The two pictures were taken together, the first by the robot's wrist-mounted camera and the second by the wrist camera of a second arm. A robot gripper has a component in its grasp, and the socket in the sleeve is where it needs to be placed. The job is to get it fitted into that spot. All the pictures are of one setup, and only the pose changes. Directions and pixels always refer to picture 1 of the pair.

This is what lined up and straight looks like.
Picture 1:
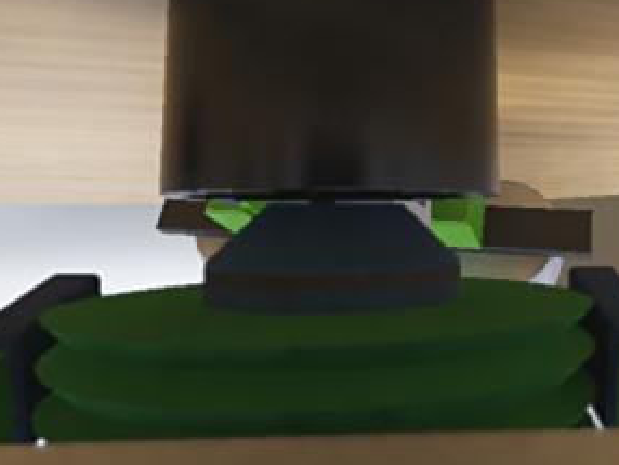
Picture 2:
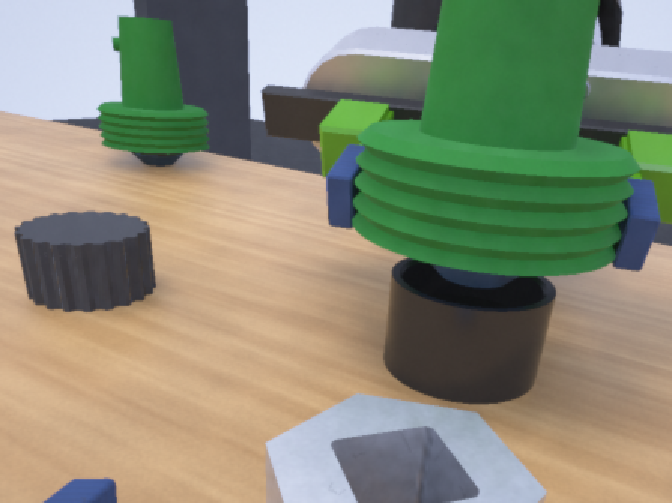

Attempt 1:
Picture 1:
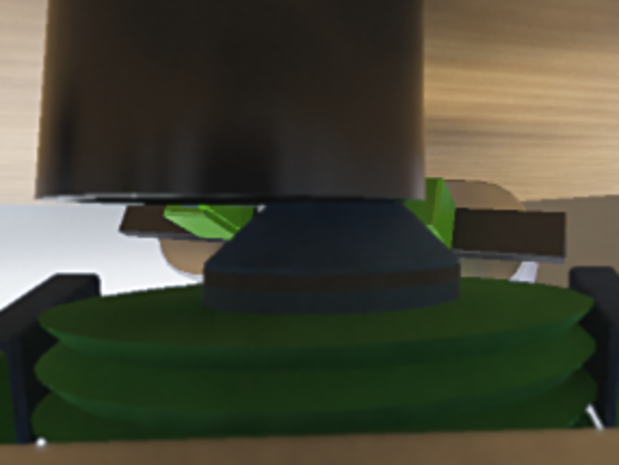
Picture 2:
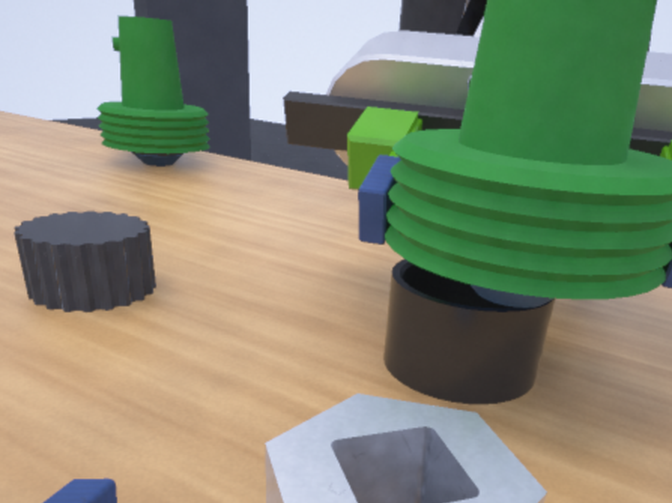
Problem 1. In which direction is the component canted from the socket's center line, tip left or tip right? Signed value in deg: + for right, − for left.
0
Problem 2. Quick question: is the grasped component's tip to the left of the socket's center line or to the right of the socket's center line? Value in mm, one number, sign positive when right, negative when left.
10
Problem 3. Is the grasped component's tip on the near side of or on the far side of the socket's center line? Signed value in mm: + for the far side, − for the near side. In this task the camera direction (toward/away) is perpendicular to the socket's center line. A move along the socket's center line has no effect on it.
5
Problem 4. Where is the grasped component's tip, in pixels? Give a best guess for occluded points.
(336, 204)
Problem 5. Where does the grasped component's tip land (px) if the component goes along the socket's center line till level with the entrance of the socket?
(336, 202)
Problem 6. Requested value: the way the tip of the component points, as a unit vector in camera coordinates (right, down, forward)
[-0.01, -0.99, 0.12]

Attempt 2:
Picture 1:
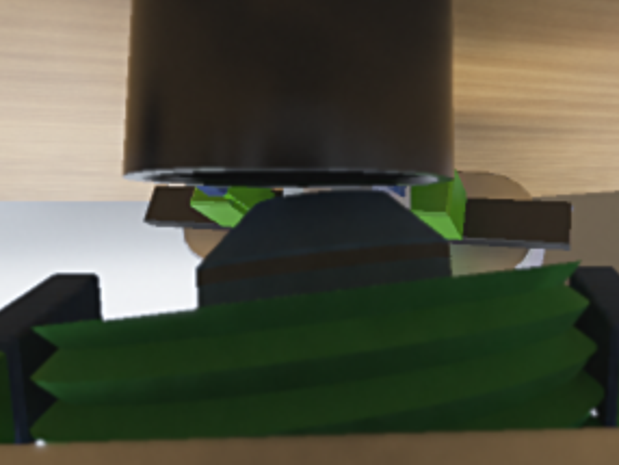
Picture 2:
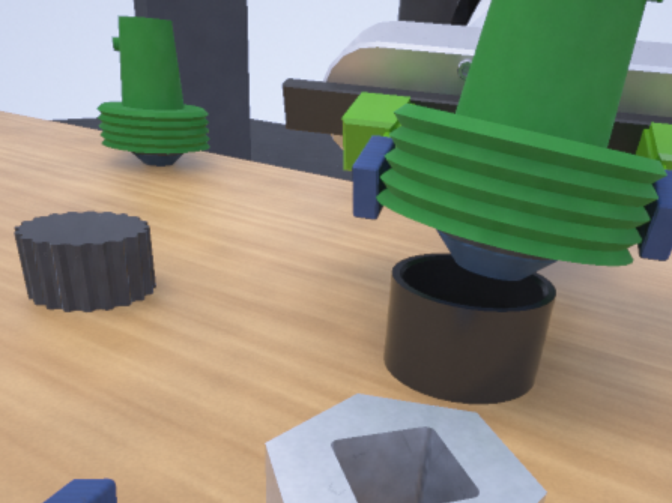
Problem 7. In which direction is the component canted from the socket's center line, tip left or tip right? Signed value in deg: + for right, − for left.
-5
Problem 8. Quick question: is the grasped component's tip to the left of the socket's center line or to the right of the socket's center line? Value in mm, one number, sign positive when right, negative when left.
3
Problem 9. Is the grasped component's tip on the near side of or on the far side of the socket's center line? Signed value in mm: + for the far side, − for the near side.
-2
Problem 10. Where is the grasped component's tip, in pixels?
(322, 200)
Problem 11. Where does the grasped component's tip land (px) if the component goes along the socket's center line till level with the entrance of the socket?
(322, 179)
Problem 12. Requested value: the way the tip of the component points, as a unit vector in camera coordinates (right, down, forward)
[-0.12, -0.97, 0.21]

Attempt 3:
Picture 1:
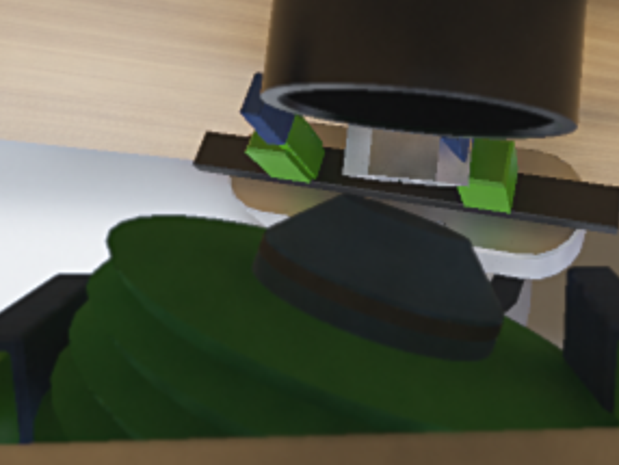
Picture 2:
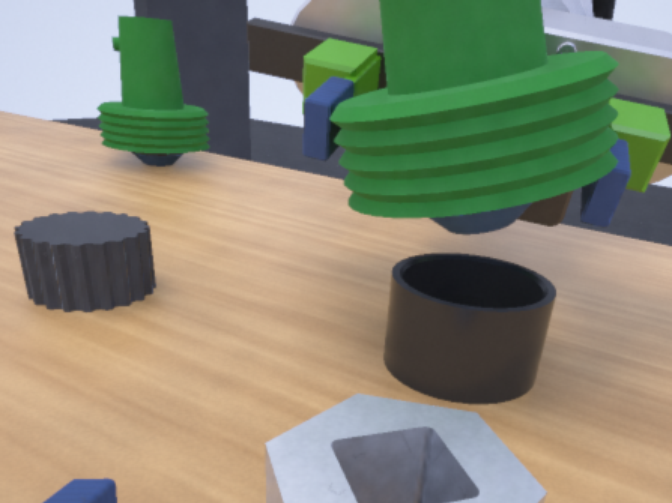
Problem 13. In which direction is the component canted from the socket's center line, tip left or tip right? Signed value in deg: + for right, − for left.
15
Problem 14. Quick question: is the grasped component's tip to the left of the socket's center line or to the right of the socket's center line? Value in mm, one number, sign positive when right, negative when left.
0
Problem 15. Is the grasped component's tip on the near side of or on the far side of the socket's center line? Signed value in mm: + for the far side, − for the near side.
-4
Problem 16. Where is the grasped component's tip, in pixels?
(406, 216)
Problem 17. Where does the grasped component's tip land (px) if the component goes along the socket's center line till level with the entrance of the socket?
(416, 112)
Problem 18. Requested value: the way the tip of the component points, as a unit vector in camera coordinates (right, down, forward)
[0.35, -0.94, 0.04]
